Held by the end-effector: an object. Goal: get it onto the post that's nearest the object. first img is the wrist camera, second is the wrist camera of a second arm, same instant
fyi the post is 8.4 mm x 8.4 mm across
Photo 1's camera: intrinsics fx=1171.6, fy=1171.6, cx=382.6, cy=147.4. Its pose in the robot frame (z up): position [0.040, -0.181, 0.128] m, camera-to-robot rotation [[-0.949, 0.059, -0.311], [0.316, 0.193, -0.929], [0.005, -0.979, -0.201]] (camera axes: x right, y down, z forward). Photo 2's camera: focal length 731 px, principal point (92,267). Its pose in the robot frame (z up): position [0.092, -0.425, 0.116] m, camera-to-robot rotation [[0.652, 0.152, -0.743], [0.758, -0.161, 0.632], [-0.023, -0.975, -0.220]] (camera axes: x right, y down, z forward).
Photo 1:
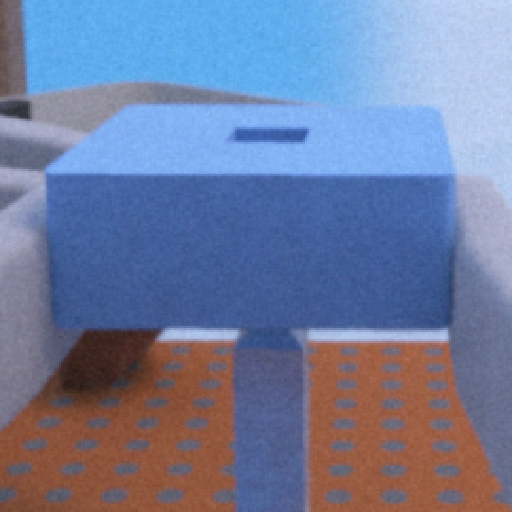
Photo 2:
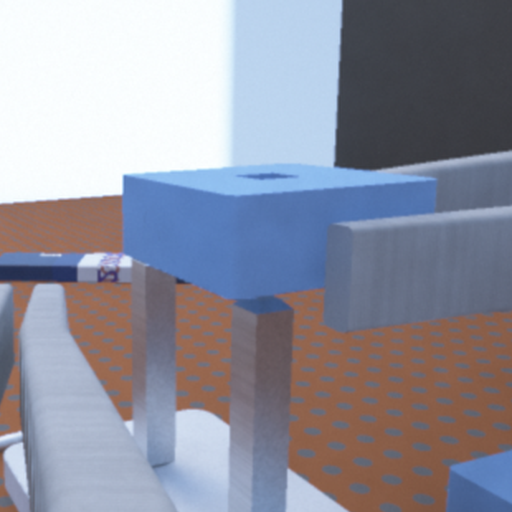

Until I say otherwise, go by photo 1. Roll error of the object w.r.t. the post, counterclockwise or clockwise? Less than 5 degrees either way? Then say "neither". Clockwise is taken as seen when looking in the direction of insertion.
neither
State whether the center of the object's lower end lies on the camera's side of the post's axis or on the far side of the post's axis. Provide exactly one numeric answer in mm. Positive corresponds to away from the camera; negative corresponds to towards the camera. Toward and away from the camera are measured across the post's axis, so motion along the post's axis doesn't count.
-0.2
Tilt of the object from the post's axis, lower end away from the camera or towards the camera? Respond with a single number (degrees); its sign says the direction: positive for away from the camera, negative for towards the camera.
0
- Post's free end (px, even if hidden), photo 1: (271,321)
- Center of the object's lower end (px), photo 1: (270,269)
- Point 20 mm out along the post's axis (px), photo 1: (268,160)
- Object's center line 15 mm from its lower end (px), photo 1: (268,146)
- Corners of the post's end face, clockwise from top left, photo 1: (254,315), (291,315), (288,328), (250,328)
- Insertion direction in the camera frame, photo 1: [0.00, 0.98, 0.20]
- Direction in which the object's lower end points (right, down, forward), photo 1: [0.00, 0.98, 0.20]
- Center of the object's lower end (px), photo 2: (264,262)
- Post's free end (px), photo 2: (262,296)
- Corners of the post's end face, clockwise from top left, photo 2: (245,295), (265,292), (280,298), (259,301)
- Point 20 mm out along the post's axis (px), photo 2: (265,193)
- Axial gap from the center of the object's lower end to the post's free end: 6.7 mm
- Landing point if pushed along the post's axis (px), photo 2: (263,296)
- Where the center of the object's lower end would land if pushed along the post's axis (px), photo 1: (271,322)
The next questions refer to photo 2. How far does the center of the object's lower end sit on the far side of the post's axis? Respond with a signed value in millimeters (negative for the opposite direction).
0.2
